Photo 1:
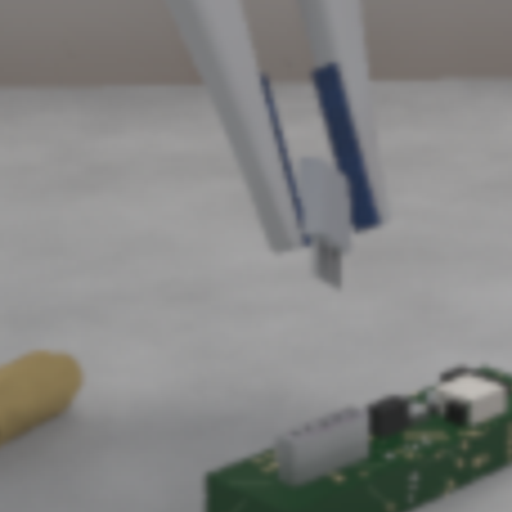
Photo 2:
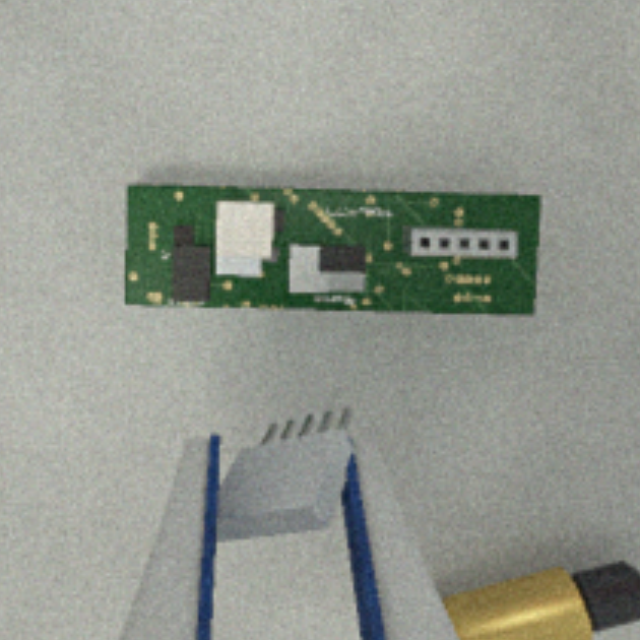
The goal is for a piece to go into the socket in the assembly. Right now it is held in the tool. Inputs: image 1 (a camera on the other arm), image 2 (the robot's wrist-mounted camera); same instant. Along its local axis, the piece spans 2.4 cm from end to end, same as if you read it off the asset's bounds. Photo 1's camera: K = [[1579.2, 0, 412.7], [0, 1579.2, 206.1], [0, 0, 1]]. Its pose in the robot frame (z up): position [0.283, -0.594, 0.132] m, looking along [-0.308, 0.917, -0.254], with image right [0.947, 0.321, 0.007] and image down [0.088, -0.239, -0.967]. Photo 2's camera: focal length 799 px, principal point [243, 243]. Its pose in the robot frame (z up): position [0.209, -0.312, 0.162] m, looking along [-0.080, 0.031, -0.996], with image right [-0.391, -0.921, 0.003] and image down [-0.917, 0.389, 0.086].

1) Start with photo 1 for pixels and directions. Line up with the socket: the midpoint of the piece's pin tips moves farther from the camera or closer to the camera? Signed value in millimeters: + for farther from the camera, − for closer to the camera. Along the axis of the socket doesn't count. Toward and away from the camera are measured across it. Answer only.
-39.3
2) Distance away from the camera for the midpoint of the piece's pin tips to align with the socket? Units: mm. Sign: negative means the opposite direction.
-39.3
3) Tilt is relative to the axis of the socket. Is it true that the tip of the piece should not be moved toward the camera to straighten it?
Yes
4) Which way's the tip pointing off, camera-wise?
Toward the camera.
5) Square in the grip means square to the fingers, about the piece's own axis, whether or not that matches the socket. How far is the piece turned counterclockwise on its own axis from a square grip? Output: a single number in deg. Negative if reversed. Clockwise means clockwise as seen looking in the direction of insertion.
31
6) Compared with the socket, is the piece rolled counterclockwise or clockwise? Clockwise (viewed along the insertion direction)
Counterclockwise
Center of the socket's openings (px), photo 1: [323, 421]
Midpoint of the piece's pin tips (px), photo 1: [327, 282]
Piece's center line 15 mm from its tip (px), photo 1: [326, 211]
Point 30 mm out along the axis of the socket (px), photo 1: [322, 264]
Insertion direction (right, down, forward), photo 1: [-0.01, 0.97, 0.25]
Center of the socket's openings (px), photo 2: [464, 244]
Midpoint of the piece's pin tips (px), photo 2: [311, 417]
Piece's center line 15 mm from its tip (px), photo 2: [282, 479]
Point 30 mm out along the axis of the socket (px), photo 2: [524, 262]
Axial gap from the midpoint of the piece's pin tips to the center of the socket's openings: 14.2 mm
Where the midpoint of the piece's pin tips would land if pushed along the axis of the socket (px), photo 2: [304, 393]
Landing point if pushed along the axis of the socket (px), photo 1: [327, 348]
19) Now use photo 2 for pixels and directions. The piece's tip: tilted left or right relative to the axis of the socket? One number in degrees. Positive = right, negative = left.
21
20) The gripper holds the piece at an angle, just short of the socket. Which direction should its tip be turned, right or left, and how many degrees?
Left, 21 degrees
